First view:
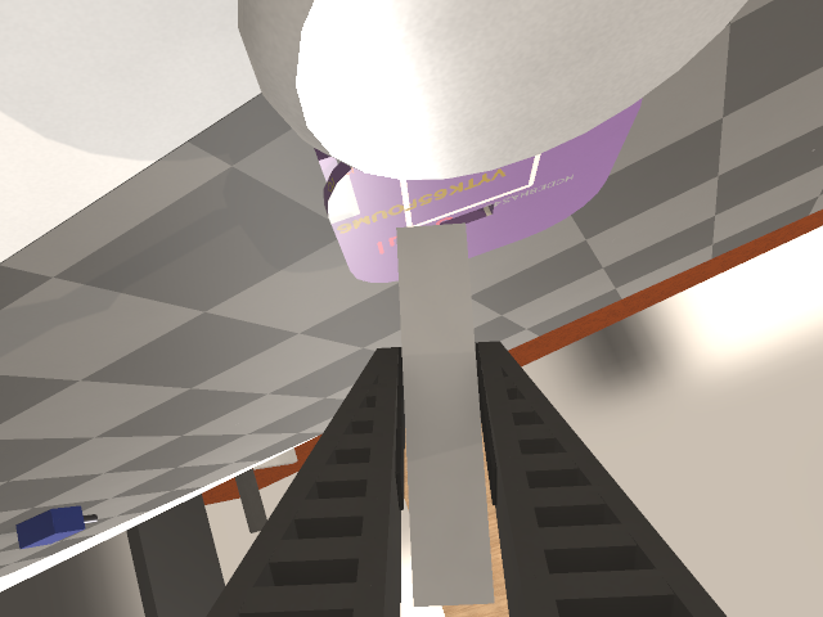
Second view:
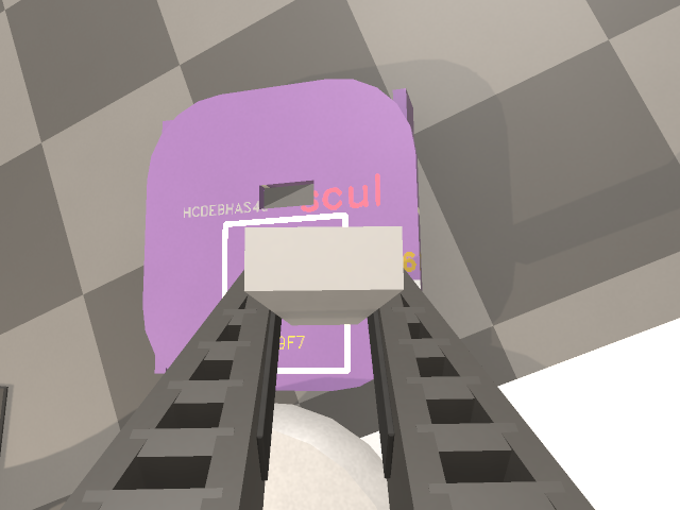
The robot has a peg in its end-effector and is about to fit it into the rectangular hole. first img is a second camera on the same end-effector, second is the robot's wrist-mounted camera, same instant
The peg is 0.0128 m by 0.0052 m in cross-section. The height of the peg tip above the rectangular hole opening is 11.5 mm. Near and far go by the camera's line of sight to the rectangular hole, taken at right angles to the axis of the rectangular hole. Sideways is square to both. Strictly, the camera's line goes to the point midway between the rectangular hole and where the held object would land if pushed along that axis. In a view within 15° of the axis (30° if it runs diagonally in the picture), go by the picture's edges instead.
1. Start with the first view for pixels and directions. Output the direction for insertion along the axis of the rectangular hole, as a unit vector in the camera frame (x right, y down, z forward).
[-0.34, -0.90, 0.29]
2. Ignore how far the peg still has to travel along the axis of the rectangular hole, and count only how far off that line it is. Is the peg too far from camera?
No
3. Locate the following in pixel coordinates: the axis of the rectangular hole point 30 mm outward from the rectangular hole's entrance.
[516, 335]
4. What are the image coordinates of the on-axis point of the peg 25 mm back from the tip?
[439, 361]
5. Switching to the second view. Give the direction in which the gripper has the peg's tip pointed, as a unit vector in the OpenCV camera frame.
[-0.02, 0.16, 0.99]
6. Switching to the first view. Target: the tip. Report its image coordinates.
[431, 230]
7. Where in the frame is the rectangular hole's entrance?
[466, 218]
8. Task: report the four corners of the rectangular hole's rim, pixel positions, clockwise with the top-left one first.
[439, 222], [494, 203], [492, 214], [440, 232]
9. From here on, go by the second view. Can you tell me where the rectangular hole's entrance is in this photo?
[286, 194]
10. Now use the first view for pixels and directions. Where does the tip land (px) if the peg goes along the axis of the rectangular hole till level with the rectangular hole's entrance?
[410, 179]
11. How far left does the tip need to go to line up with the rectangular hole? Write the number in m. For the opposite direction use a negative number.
-0.0078
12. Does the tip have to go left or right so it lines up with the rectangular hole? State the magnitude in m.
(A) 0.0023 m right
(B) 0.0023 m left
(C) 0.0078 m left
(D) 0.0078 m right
D
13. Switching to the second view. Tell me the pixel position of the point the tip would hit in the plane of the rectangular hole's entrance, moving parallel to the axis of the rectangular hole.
[340, 314]
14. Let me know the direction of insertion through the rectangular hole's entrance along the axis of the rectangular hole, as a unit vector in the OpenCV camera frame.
[0.27, 0.13, 0.95]
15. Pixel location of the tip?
[324, 311]
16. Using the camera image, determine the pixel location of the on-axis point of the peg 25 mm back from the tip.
[324, 300]
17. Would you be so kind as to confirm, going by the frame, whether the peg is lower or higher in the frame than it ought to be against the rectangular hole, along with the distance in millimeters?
Lower, 18.9 mm
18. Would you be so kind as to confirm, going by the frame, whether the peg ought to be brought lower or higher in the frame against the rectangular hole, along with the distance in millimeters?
Higher, 18.9 mm
